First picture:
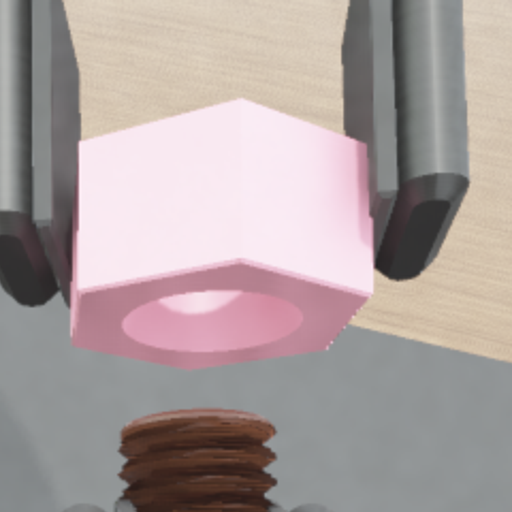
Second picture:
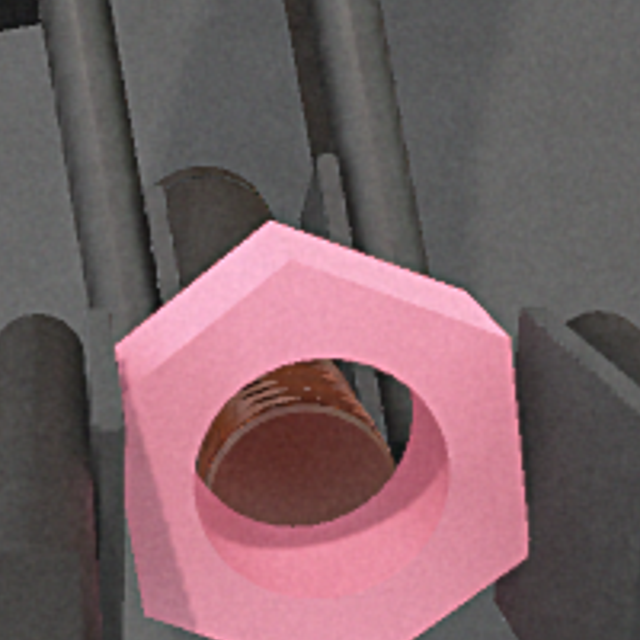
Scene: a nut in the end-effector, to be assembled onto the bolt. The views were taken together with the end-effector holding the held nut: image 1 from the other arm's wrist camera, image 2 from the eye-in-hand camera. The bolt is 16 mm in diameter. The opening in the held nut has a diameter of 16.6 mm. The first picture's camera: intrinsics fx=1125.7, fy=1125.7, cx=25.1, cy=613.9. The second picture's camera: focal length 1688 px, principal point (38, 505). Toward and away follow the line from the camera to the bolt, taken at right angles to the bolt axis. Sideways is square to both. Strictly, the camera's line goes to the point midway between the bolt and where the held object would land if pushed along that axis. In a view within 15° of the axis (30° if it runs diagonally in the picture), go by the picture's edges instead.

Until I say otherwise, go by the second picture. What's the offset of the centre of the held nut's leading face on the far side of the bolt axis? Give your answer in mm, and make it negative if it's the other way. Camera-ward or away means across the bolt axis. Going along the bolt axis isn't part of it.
-8.8
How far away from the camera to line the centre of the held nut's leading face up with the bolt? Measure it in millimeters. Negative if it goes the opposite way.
8.8
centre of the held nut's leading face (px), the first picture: (211, 323)
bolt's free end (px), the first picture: (196, 427)
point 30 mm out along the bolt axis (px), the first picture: (192, 141)
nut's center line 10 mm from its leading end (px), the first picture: (211, 220)
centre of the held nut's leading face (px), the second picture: (297, 420)
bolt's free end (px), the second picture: (302, 500)
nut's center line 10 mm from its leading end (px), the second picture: (314, 464)
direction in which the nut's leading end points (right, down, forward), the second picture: [0.03, -0.34, 0.94]
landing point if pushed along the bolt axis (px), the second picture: (285, 391)
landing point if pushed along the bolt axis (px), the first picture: (212, 403)
